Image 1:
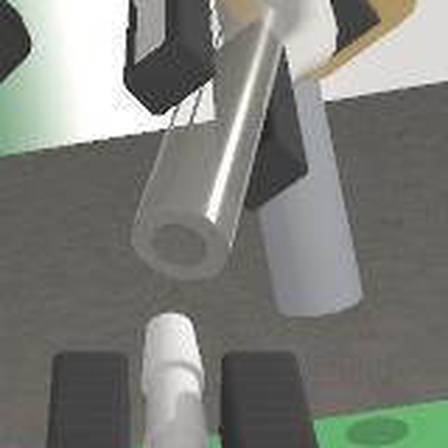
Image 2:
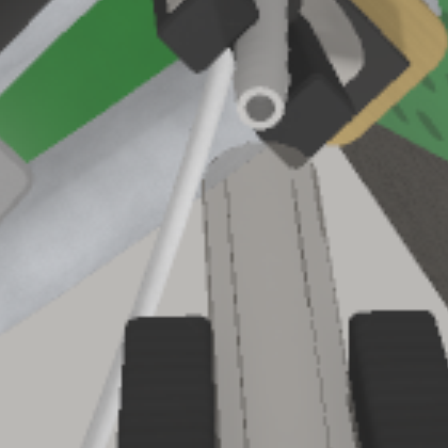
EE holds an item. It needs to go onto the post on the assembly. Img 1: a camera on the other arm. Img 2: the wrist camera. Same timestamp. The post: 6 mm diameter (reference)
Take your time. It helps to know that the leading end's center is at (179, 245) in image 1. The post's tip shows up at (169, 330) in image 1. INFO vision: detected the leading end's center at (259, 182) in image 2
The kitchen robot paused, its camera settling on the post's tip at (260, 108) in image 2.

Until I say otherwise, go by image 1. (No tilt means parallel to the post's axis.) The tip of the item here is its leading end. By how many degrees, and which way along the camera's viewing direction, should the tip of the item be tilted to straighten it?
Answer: 6° toward the camera

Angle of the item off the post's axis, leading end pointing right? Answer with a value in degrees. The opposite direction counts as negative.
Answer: -16

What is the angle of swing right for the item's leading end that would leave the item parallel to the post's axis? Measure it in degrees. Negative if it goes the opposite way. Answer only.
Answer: 16

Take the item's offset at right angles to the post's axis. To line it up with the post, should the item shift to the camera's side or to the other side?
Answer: the other side

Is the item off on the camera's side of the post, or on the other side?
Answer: the camera's side
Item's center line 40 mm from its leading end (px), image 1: (243, 35)
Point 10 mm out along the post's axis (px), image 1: (165, 265)
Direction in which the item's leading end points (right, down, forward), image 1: [-0.26, 0.55, -0.79]
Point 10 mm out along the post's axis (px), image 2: (259, 155)
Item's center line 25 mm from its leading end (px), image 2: (283, 412)
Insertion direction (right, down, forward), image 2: [0.06, -0.30, 0.95]
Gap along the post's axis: 11.7 mm
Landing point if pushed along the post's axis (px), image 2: (260, 125)
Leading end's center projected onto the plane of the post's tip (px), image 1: (184, 321)
